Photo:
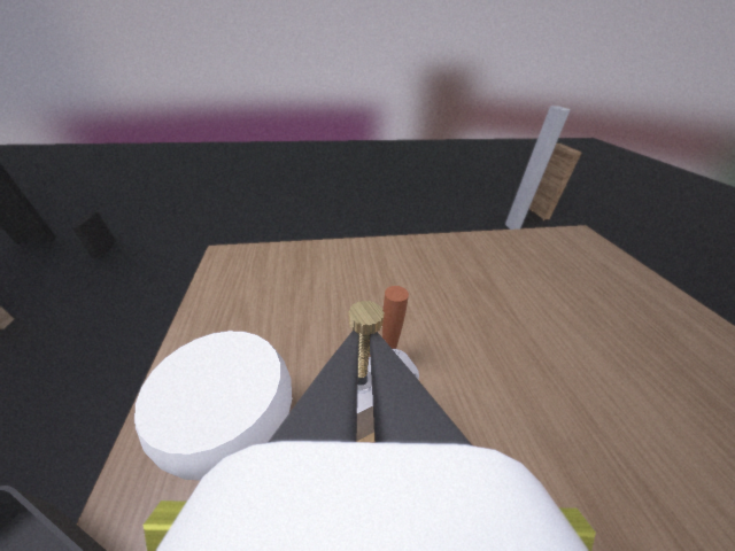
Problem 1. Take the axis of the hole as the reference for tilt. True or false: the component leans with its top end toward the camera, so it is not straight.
False
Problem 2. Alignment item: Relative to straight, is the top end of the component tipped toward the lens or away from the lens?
The top end is tipped 2° away from the lens.
